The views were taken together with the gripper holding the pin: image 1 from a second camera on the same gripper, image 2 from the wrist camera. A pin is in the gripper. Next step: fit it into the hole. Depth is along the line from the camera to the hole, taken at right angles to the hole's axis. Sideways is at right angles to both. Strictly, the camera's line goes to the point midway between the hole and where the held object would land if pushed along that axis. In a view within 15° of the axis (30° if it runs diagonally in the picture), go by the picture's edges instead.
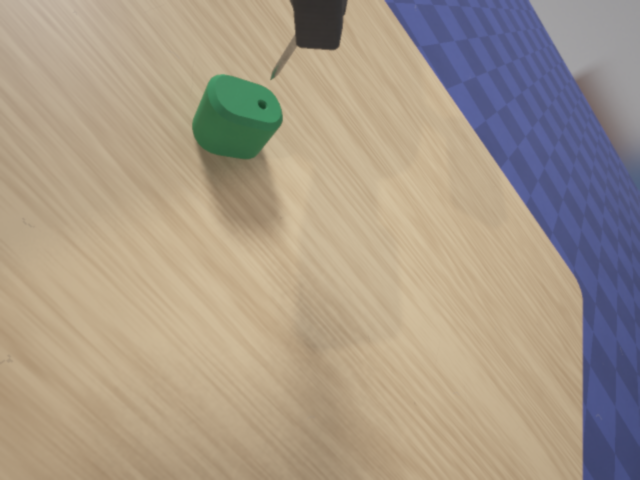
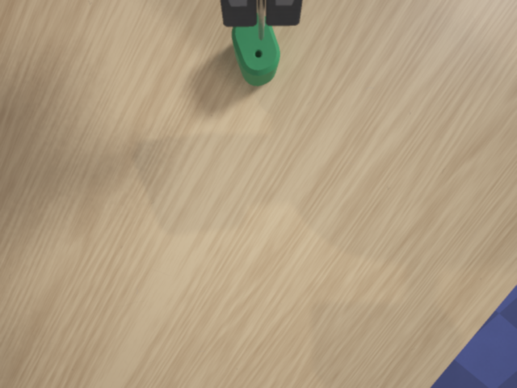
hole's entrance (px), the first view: (262, 104)
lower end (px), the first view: (270, 80)
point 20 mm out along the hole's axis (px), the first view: (297, 52)
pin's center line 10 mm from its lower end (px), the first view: (288, 52)
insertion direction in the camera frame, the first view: [-0.55, 0.31, 0.77]
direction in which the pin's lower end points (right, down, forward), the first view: [-0.55, 0.28, 0.79]
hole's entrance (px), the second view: (258, 53)
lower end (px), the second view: (261, 40)
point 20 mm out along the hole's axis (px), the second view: (259, 29)
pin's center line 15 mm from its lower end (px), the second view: (261, 18)
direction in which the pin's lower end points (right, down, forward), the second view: [0.03, -0.16, 0.99]
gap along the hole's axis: 8 mm
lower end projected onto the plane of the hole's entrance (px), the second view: (260, 49)
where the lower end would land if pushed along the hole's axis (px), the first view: (258, 99)
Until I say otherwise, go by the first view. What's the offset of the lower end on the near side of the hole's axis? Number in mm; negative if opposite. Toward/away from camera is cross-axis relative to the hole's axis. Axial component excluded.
-1
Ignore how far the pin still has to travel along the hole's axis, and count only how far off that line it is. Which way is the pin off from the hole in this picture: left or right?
left
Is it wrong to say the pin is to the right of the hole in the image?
Yes
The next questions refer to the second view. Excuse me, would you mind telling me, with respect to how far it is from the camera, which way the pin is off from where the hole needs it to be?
Too far from the camera
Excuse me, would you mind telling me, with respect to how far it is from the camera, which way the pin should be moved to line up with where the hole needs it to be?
Nearer the camera
